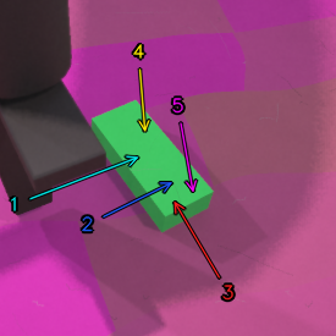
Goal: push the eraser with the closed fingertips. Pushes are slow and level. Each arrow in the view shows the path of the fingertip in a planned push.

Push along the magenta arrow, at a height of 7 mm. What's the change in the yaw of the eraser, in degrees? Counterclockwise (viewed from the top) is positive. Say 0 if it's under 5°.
-17
